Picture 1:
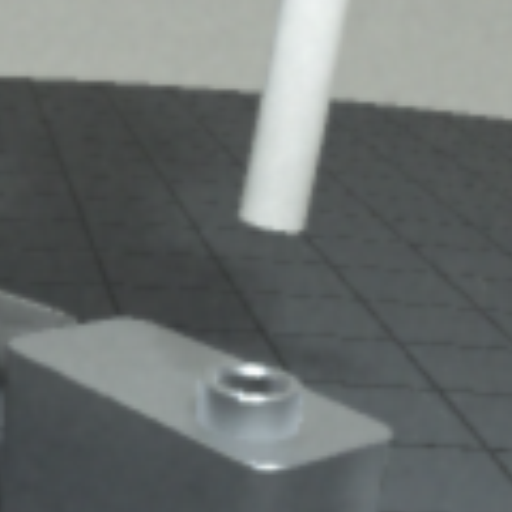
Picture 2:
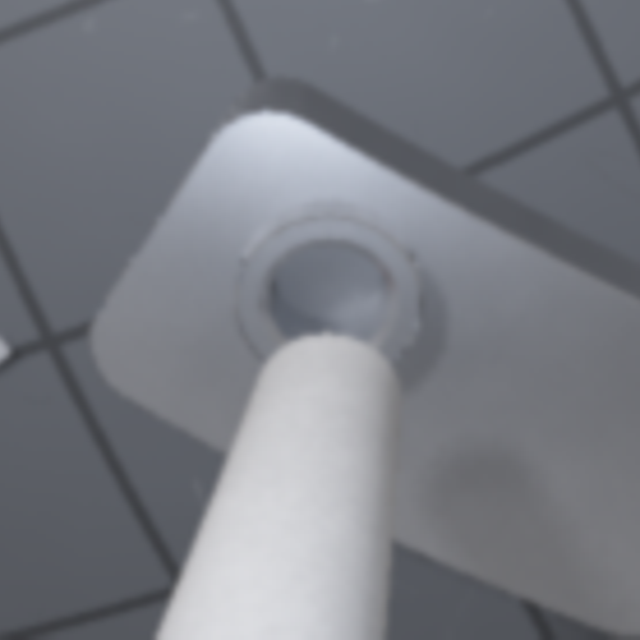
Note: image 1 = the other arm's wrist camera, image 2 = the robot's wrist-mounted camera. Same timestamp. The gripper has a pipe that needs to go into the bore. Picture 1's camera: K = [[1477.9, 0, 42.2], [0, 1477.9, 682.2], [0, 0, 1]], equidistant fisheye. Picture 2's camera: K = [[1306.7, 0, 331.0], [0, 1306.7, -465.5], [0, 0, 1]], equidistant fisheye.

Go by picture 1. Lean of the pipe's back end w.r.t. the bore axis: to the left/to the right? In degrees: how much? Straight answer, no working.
Right, 4.8 degrees

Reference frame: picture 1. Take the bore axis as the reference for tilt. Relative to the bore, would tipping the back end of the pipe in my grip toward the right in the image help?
No

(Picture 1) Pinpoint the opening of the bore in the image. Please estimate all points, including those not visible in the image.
x=252, y=379

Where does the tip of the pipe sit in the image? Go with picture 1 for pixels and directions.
x=271, y=222

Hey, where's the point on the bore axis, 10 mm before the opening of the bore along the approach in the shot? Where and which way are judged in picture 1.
x=258, y=329

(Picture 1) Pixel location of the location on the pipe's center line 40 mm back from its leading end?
x=313, y=9

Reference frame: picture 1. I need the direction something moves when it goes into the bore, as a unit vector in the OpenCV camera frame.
[-0.06, 0.85, 0.52]

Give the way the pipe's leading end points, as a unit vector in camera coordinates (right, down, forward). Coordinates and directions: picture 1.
[-0.14, 0.85, 0.51]

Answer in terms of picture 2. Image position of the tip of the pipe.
x=328, y=398

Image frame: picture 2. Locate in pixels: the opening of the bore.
x=328, y=303

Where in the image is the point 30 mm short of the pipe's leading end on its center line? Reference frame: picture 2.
x=291, y=564

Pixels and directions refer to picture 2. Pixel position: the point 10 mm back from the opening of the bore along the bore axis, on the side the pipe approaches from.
x=328, y=328

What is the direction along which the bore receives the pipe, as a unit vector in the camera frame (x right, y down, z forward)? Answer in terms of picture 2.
[0.00, 0.31, 0.95]

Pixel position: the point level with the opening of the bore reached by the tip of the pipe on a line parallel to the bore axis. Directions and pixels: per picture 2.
x=328, y=305

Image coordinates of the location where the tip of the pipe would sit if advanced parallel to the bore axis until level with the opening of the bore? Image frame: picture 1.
x=252, y=379
